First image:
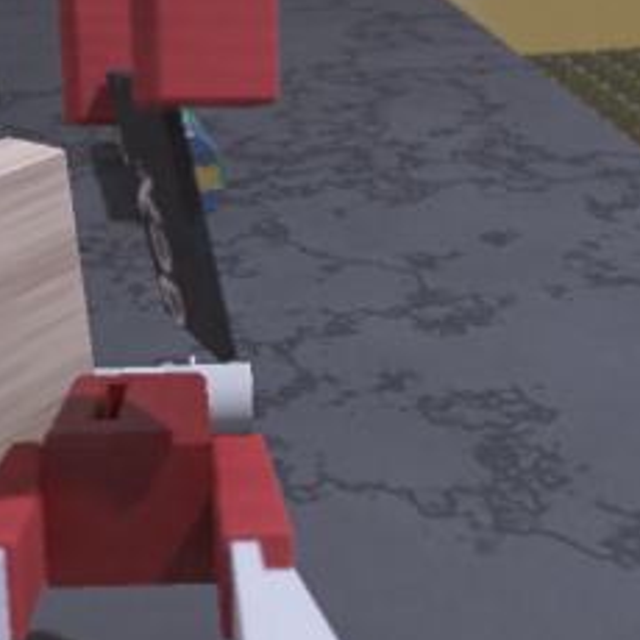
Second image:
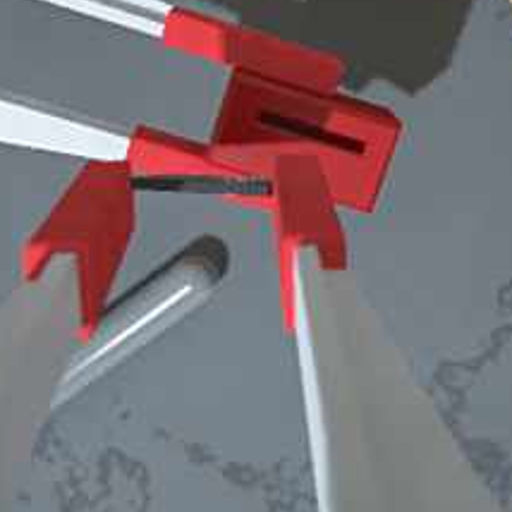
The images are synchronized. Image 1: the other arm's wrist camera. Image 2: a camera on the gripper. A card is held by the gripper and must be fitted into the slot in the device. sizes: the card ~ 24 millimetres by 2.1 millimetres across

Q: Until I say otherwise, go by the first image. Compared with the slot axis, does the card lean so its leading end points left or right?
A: right
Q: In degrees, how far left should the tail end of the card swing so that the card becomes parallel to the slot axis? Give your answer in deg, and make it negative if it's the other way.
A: -11.8
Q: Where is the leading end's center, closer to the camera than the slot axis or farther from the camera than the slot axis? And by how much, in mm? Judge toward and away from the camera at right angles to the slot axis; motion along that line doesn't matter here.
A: closer, 16 mm
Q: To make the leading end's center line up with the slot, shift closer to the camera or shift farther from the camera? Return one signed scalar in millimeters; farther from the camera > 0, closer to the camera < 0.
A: 16
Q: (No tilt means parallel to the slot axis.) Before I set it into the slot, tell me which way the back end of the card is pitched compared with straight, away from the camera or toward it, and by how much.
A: Toward the camera by 11.6°
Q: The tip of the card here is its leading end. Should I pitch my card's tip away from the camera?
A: No.
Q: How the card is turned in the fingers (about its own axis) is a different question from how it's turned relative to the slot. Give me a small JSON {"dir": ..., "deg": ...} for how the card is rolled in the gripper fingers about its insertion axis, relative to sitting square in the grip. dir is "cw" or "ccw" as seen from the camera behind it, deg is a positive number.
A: {"dir": "cw", "deg": 4.6}
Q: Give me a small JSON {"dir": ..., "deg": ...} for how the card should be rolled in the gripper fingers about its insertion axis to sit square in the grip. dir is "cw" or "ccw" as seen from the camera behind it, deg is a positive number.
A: {"dir": "ccw", "deg": 4.6}
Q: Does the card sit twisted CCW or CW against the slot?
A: It sits twisted 15.7° CCW.
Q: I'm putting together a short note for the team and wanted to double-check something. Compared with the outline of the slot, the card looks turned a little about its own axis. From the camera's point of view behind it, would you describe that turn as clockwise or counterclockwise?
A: Counterclockwise
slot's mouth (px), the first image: (111, 397)
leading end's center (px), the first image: (198, 332)
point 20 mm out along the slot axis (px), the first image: (104, 258)
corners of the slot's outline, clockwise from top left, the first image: (108, 380), (126, 379), (115, 418), (93, 419)
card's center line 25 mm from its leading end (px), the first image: (150, 136)
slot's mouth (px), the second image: (312, 133)
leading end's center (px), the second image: (228, 181)
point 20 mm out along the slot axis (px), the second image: (320, 156)
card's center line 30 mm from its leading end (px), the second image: (200, 186)
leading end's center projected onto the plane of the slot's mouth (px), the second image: (229, 166)
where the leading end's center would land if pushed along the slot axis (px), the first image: (200, 421)
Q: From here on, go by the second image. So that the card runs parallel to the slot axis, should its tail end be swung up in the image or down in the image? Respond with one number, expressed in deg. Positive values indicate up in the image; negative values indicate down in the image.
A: -14.5
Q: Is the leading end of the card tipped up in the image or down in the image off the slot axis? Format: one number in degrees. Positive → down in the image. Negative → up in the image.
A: 14.5
